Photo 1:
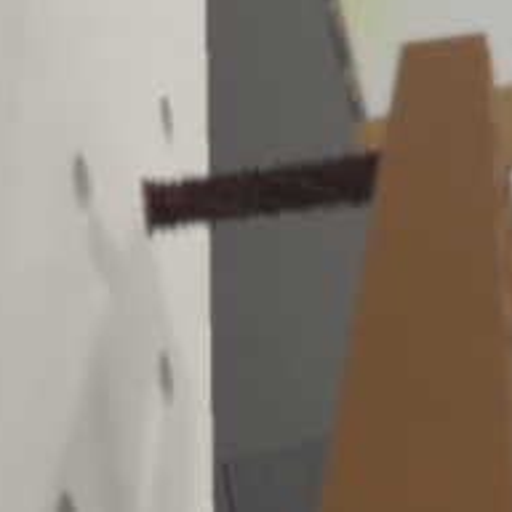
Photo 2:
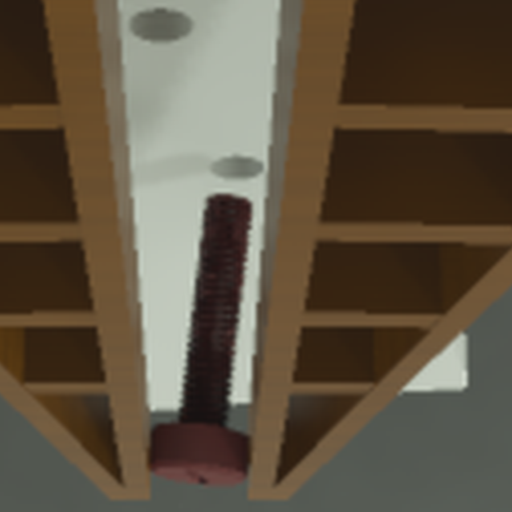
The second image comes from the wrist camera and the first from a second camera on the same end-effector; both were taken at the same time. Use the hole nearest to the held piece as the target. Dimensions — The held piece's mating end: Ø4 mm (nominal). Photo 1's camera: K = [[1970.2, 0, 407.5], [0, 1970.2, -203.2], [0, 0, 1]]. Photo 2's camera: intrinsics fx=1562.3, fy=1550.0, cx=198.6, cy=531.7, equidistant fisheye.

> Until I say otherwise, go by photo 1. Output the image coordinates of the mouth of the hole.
(82, 188)
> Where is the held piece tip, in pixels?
(144, 207)
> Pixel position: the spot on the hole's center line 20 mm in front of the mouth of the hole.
(397, 137)
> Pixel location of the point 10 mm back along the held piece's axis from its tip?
(304, 186)
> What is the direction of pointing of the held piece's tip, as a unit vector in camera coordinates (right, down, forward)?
[-0.99, 0.11, -0.10]
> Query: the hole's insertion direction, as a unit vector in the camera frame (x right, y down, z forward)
[-0.99, 0.17, 0.04]
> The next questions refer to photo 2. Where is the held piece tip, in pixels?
(229, 201)
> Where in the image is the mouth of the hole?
(237, 168)
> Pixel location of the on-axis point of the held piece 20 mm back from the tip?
(199, 449)
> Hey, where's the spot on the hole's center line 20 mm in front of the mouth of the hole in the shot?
(239, 403)
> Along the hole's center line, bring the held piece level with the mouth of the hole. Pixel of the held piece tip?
(229, 157)
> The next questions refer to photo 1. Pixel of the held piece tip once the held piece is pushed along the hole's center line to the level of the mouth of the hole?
(82, 217)
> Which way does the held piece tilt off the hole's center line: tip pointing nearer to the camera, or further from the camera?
nearer
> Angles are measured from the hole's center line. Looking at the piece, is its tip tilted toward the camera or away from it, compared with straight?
toward
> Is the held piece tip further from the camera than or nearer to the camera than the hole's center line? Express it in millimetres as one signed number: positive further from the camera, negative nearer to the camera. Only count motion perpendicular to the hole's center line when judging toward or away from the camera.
-1.1
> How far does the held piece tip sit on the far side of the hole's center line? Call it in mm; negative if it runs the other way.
-1.1
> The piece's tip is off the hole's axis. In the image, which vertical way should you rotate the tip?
Down
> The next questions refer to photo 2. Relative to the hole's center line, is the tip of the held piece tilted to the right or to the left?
right
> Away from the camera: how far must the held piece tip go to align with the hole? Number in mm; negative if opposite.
2.0
